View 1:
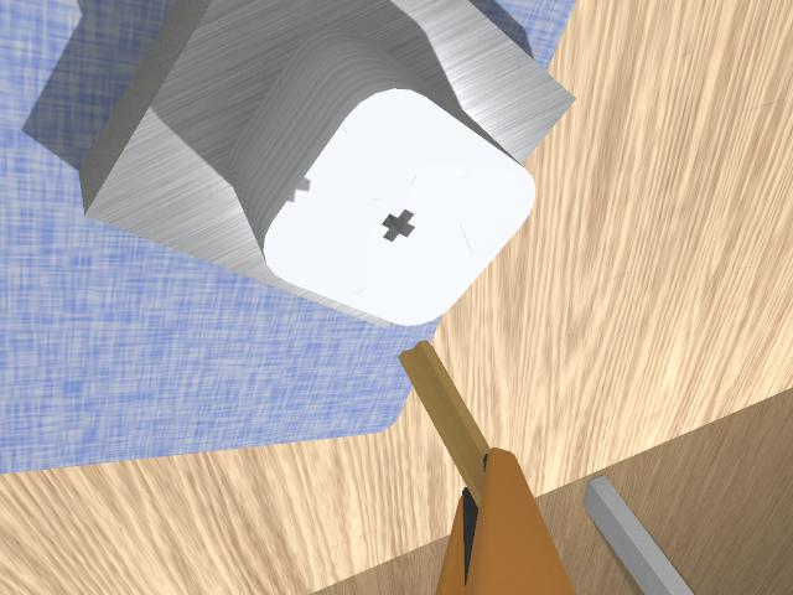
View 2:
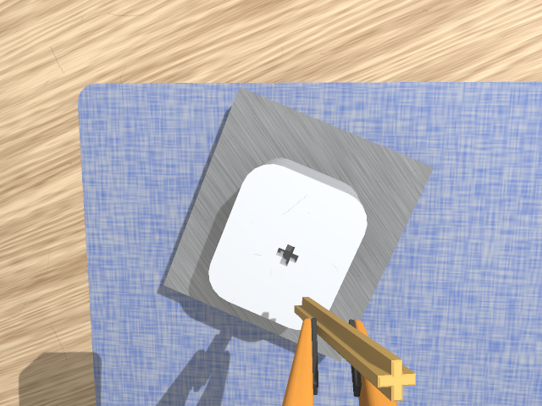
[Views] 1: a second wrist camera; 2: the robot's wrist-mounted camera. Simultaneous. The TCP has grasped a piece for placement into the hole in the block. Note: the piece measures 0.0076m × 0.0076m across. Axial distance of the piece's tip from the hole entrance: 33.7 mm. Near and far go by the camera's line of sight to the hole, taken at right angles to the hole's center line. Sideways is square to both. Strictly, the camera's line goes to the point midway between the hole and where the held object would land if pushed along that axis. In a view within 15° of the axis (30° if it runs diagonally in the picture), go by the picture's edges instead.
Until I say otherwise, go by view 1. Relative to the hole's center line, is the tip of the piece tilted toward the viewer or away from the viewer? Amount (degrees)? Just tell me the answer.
19° toward
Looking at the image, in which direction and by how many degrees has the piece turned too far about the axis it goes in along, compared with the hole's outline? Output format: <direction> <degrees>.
counterclockwise 22
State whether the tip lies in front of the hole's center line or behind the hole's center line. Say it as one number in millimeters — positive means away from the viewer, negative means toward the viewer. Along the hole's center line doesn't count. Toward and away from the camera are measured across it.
0.3
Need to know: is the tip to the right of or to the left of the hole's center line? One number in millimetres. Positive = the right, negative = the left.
-11.9
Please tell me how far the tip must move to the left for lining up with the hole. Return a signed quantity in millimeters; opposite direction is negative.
-11.9
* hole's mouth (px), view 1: (398, 225)
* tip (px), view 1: (414, 350)
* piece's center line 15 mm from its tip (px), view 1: (449, 414)
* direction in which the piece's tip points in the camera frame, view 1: [-0.44, -0.80, 0.41]
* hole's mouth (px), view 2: (287, 255)
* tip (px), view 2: (305, 308)
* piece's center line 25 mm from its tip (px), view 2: (327, 325)
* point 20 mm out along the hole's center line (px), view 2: (283, 270)
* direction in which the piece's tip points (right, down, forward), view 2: [-0.17, 0.03, 0.98]
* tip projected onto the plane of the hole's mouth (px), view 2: (308, 276)
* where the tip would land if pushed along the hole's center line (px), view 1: (356, 254)
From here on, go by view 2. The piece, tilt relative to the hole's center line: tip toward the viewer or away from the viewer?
away
